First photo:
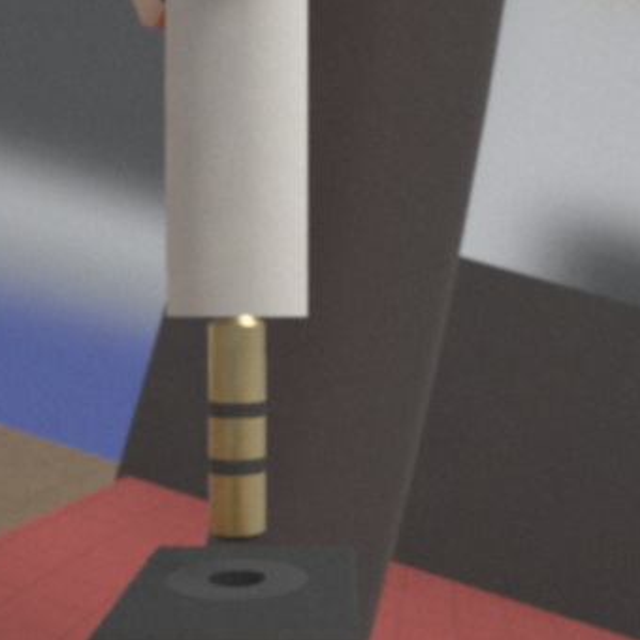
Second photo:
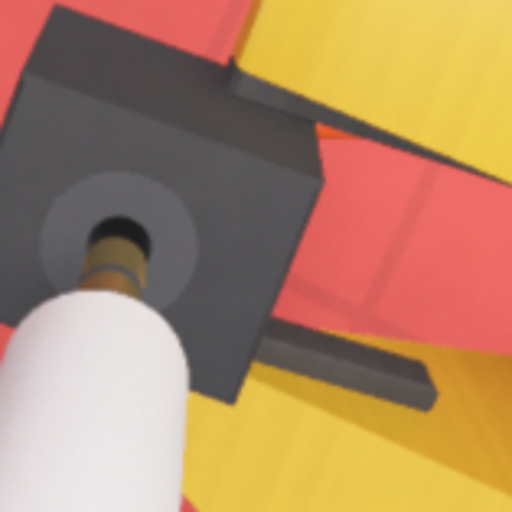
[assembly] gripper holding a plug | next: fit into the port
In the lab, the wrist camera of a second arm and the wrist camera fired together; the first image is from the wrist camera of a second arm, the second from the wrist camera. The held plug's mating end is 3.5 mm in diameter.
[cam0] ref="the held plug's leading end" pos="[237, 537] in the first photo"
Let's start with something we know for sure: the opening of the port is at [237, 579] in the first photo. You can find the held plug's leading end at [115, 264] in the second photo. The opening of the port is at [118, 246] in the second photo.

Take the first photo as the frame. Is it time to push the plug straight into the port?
Yes. It's lined up and straight, so slide it straight in.
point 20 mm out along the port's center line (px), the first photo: [236, 262]
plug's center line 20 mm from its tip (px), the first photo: [236, 220]
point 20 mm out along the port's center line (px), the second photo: [87, 413]
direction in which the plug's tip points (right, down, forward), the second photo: [0.00, -0.13, 0.99]
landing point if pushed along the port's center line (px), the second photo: [118, 246]
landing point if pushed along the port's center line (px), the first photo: [237, 579]
